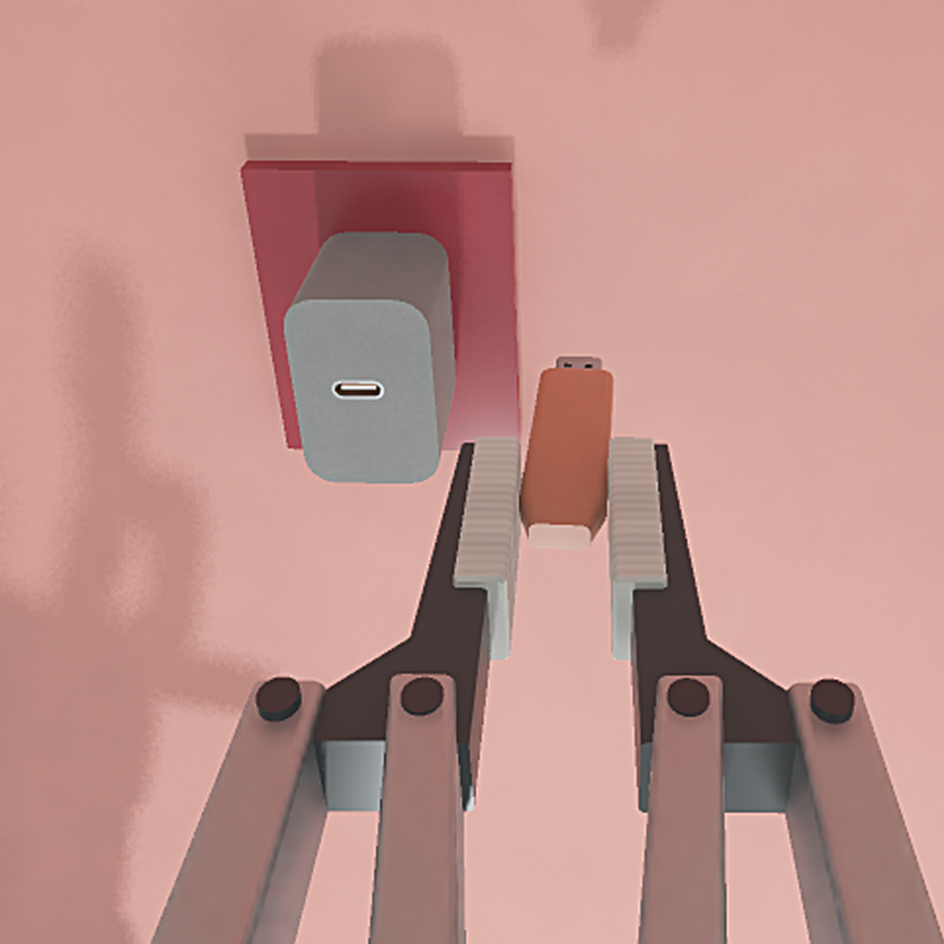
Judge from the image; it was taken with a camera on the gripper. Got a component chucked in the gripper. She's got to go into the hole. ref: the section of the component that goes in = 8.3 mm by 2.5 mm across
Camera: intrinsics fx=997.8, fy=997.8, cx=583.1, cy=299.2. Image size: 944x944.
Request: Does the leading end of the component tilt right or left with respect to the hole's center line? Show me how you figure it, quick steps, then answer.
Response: Leading end at (579, 361)
30 mm back along its center line: (567, 467)
If it were straight, that would be at (578, 467)
The difference has a component of 10.4 px left
At about 6.49 px/mm, that's 10.4 / 6.49 = 1.6 mm
Its rear end leans asin(1.6 / 30) = 3° that way, so its leading end points right
=> right

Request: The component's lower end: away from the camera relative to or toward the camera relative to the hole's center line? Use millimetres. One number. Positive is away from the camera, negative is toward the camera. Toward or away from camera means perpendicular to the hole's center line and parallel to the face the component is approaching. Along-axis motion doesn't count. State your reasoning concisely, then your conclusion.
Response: Leading end at (579, 361), hole at (357, 389)
Gap along the axis ≈ 6.4 mm
Pushed straight in, it lands at (579, 343)
Its miss has a component of 86.2 px toward the camera
Scale that way ≈ 4.47 px/mm
Offset = 86.2 / 4.47 = 19.3 mm
=> -19.3

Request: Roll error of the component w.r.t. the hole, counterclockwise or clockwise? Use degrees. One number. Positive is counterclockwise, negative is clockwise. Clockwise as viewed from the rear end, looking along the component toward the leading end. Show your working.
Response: Across its leading end, its midline runs from (556, 360) to (602, 362)
Matched to the hole, that would run from (556, 360) to (602, 362)
So it's rolled about 0°
=> 0
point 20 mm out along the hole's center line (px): (334, 455)
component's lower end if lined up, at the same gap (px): (351, 409)
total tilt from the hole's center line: 3°
